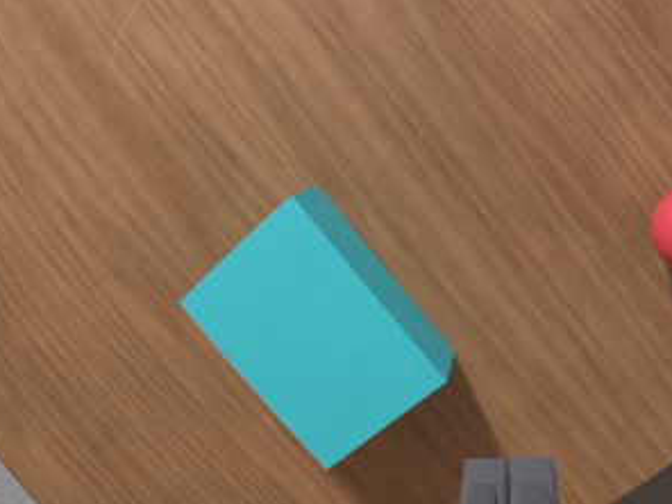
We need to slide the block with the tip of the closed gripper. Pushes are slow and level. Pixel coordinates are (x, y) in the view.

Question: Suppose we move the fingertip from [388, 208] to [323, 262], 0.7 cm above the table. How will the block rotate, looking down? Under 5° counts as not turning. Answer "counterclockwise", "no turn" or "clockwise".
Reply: counterclockwise
